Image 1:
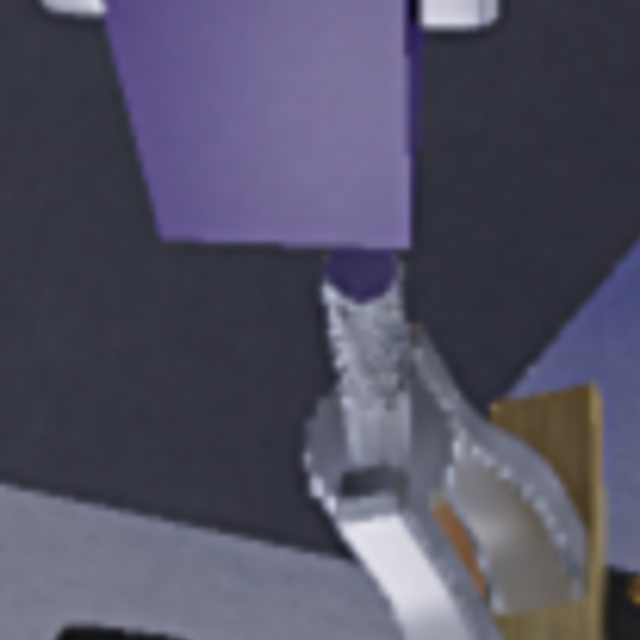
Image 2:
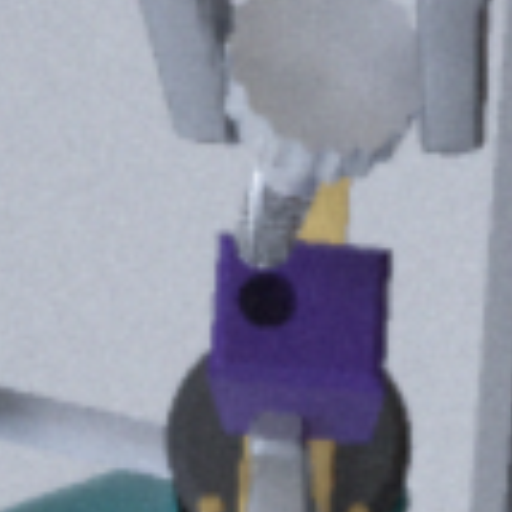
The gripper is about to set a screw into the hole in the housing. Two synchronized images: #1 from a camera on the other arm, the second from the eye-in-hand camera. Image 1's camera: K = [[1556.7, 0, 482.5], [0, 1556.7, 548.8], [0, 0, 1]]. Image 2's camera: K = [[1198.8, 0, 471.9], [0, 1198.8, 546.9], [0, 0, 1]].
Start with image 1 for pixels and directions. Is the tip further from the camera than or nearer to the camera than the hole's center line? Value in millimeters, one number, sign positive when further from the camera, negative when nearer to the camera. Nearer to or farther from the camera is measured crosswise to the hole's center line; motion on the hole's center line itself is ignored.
-1.3
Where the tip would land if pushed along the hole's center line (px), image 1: (355, 197)
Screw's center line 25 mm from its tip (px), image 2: (289, 168)
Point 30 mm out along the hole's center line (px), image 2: (260, 222)
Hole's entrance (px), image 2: (267, 300)
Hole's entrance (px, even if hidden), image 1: (304, 190)
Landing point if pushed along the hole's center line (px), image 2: (266, 268)
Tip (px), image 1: (361, 270)
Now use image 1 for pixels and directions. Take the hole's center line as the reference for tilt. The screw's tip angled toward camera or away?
toward
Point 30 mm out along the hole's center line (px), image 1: (326, 371)
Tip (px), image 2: (263, 241)
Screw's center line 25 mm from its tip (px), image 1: (373, 376)
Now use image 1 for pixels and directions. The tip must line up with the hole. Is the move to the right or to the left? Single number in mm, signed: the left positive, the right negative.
4.6
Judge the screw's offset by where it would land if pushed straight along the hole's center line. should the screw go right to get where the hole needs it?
no
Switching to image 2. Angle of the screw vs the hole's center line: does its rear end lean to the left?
No
